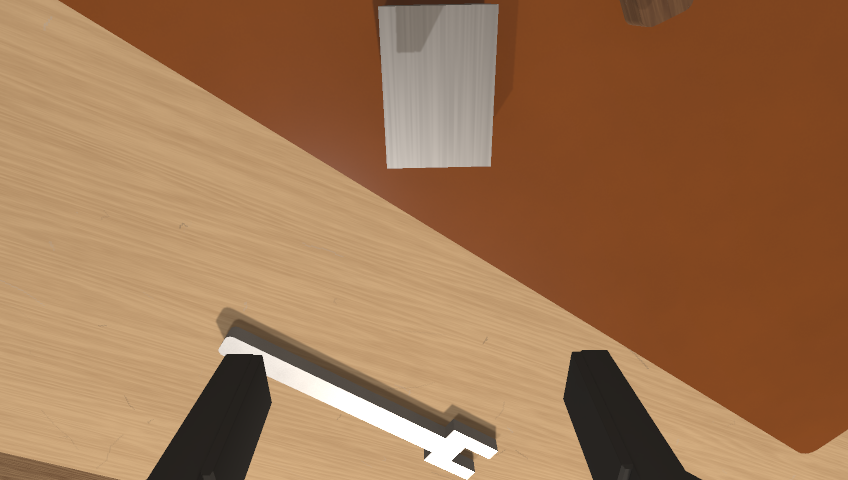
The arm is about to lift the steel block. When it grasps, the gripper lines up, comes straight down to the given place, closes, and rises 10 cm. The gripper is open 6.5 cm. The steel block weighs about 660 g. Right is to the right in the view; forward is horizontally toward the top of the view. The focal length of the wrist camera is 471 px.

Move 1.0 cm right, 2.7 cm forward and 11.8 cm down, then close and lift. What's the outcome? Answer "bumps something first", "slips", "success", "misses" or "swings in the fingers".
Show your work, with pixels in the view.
Open fingertips: [361, 124] and [518, 123]
Their height above the table: 1.7 cm
Way in: clear.
The fingers overlap it by 1.9 cm from their tips.
Width at the pads: 4.0 cm
Once gripped, the pads press on it head-on.
Weight: about 660 g
Center of mass: [436, 84], 1.6 cm horizontally from the middle of where it's gripped
The pads can hold that.
Answer: success
